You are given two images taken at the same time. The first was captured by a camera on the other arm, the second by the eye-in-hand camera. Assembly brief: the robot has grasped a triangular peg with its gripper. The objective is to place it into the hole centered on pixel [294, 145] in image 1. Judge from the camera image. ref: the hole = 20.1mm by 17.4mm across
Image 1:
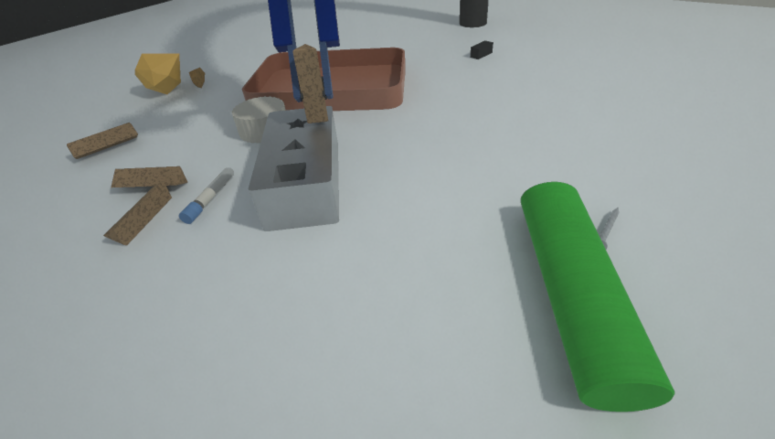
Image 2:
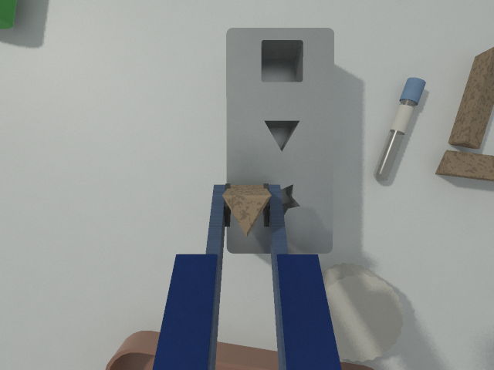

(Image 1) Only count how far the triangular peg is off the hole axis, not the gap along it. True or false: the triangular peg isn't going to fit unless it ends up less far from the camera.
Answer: True

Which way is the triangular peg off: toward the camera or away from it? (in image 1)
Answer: Away from the camera, 32 mm.

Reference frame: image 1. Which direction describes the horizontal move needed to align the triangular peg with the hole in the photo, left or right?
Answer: Left

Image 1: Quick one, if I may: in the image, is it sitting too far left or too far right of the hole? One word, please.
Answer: right

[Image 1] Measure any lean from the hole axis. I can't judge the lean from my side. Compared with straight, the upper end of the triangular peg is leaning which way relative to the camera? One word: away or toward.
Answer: away

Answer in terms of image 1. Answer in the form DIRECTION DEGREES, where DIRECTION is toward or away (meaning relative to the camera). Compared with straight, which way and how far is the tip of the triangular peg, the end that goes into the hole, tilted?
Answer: toward 2
